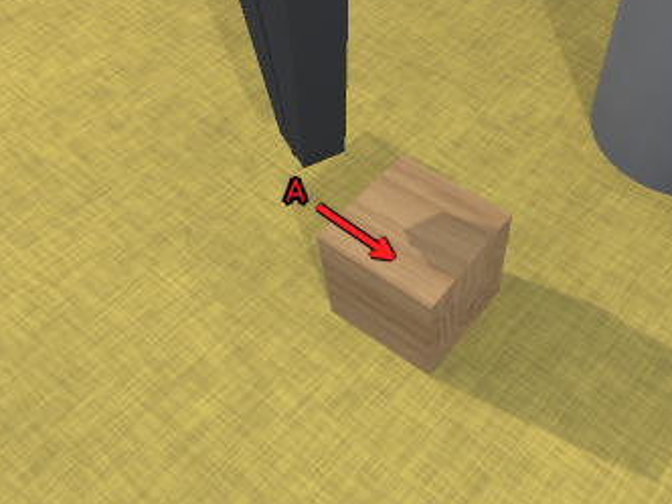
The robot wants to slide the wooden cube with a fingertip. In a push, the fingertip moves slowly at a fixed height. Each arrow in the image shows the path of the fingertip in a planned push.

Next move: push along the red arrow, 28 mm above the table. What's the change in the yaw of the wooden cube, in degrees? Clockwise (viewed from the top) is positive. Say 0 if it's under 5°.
-12

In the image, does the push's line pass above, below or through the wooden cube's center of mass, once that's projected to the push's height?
Below it

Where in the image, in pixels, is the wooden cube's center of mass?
[416, 266]

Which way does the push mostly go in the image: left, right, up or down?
right
